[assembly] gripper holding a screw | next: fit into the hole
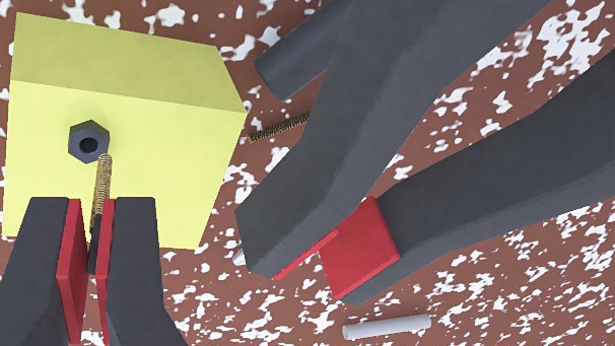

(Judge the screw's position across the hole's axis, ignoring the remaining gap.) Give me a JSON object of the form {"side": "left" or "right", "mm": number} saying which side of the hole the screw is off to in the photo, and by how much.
{"side": "right", "mm": 4.0}

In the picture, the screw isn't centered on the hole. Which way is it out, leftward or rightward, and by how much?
Rightward, 4.0 mm

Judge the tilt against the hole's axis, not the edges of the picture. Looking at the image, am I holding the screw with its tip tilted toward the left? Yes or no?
No

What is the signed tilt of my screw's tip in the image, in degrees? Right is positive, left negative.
6.9°

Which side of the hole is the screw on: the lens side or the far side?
the far side

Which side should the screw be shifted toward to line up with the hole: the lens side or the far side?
the lens side

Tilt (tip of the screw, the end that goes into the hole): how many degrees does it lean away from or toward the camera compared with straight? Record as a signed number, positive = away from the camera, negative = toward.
4.4°

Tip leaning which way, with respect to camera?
Away from the camera.
